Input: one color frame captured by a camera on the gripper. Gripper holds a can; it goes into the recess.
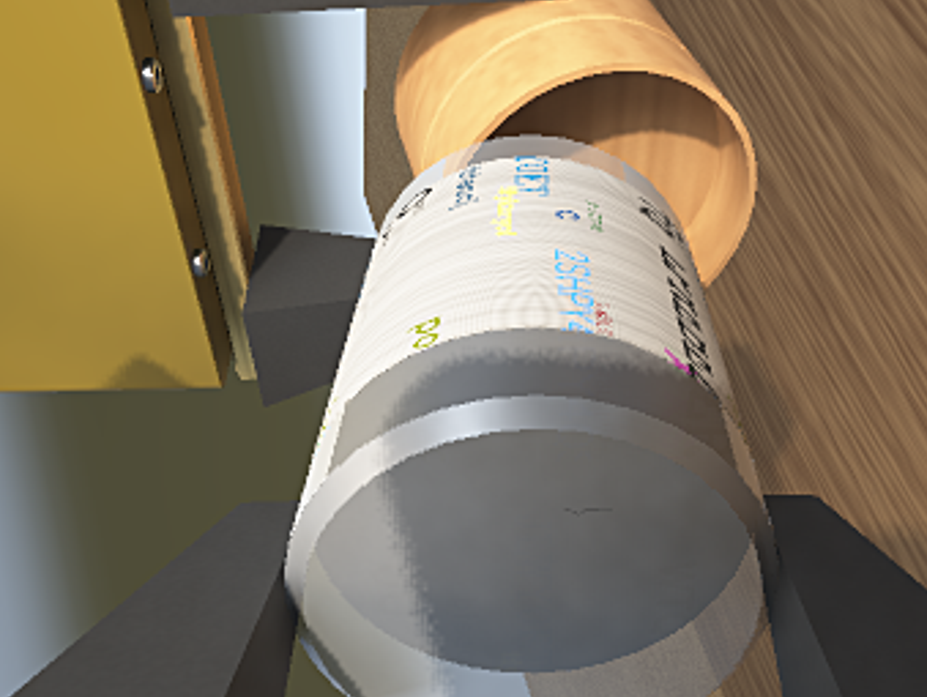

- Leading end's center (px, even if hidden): [535, 286]
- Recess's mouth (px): [604, 220]
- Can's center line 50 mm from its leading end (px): [537, 498]
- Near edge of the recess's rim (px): [548, 90]
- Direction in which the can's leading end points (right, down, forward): [-0.09, -0.58, 0.81]
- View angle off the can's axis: 27°
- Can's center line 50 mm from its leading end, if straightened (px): [646, 543]
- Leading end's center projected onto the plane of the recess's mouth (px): [510, 228]
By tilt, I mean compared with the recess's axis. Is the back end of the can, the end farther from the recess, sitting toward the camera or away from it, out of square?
Toward the camera
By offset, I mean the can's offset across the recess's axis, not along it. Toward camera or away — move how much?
7 mm away from the camera.
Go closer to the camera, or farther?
Farther.
